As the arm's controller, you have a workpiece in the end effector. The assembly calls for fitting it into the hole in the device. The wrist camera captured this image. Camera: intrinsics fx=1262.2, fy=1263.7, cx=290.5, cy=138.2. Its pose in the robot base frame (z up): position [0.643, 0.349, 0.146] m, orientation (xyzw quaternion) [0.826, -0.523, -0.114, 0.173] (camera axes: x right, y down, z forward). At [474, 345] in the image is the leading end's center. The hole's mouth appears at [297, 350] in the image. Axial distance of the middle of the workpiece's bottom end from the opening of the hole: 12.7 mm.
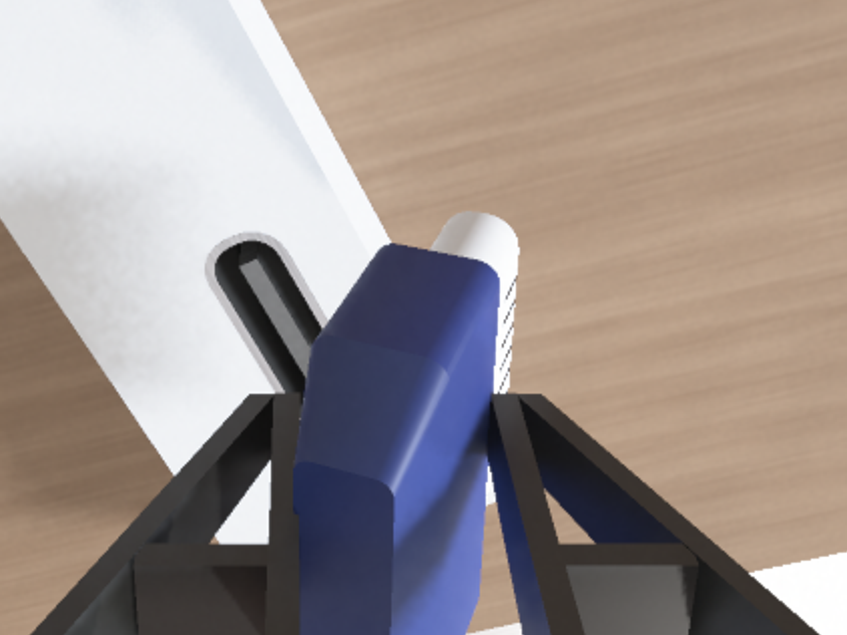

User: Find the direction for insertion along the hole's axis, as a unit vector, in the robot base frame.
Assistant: [0.00, 0.00, -1.00]
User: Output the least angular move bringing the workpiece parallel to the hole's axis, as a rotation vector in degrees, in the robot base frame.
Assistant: [19, 11, 0]
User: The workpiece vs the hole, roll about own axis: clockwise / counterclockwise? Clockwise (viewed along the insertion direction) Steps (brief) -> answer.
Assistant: Across its leading end, its midline runs from [438, 337] to [511, 354]
Matched to the hole, that would run from [441, 352] to [508, 339]
So it's rolled about 27° clockwise
Final answer: Clockwise
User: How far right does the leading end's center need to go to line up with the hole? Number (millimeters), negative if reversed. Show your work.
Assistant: Leading end at [474, 345], hole at [297, 350]
Gap along the axis ≈ 12.7 mm
Pushed straight in, it lands at [456, 266]
Its miss has a component of 166.8 px right
Scale that way ≈ 10.98 px/mm
Offset = 166.8 / 10.98 = 15.2 mm
Final answer: -15.2
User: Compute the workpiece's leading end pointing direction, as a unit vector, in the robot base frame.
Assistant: [0.19, -0.33, -0.92]
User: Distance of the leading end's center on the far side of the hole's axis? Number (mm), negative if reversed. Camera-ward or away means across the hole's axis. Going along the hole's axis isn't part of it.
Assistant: -7.3
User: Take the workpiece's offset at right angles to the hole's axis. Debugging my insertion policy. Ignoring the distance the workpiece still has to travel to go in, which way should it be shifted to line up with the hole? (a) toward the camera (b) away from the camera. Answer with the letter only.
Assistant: b
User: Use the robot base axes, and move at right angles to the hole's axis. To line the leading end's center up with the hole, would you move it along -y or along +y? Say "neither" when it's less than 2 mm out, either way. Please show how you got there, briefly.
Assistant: Move right ≈ -15.2 mm, along [0.53, -0.85, 0.00]
Move to the far side ≈ 7.3 mm, along [-0.85, -0.53, 0.00]
y: -15.2 × -0.85 + 7.3 × -0.53 = 9.1 mm
Final answer: +y
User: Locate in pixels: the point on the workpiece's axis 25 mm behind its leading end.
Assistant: [369, 556]
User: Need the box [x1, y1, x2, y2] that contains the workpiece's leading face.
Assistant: [434, 210, 518, 468]
